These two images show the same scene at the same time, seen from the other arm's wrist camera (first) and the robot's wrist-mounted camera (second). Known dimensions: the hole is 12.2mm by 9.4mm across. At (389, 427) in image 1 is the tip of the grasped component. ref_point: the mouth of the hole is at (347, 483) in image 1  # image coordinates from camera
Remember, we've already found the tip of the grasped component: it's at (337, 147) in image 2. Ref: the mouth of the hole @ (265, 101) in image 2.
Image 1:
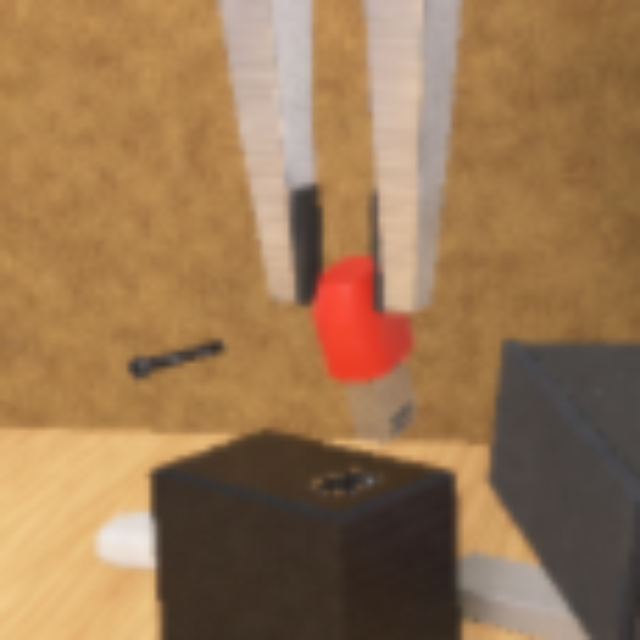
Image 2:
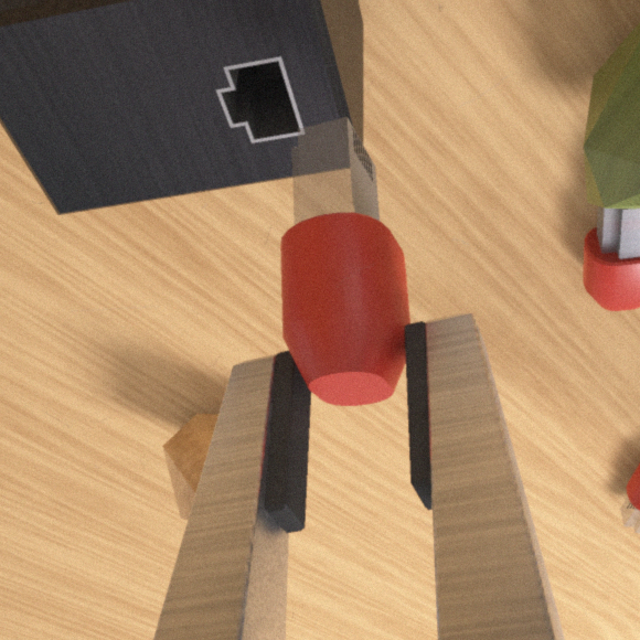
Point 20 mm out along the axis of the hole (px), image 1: (343, 384)
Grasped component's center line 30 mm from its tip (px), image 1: (353, 287)
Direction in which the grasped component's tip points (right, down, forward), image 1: [0.31, 0.86, 0.40]
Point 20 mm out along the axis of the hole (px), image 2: (254, 195)
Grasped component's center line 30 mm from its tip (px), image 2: (350, 360)
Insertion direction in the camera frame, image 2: [0.00, -0.76, 0.65]
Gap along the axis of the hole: 13.1 mm
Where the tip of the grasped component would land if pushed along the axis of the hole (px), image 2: (339, 88)
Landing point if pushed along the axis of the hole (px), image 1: (391, 493)

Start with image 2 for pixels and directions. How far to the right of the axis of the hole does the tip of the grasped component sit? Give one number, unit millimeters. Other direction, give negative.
10.3

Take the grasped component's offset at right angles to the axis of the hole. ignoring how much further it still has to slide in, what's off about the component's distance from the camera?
it's too close

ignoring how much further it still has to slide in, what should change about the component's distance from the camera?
make it farther

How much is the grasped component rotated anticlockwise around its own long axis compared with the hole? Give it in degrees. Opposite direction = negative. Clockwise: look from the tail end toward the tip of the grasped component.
7

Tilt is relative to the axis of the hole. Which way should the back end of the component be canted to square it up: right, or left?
It should be canted left.

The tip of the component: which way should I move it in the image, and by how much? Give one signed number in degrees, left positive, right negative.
-5°

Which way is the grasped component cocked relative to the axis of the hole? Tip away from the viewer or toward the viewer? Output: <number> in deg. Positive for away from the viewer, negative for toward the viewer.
-16

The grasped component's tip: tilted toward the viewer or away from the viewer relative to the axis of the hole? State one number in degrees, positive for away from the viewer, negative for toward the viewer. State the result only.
-16

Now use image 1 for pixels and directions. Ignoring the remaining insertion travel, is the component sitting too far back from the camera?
No.

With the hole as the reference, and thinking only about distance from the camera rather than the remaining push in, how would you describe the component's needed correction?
Further from the camera

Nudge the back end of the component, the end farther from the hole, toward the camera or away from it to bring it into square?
Away from it

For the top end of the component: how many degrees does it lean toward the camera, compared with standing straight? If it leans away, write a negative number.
+13°

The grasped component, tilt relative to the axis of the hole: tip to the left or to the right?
Right
